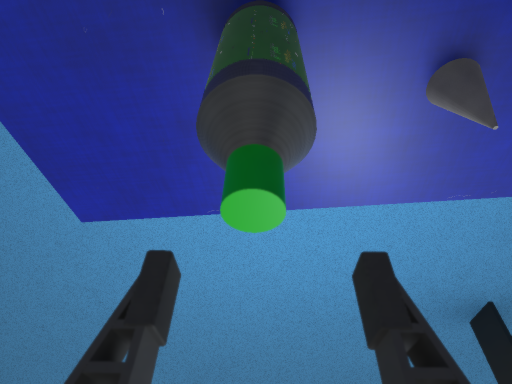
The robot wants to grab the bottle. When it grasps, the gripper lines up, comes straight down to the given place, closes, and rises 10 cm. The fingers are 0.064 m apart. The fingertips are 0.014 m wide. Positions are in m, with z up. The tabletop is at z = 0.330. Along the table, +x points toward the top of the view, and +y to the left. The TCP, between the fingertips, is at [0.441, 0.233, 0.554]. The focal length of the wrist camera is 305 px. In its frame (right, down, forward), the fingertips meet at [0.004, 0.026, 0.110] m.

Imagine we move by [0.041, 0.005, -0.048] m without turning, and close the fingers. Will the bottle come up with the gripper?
No
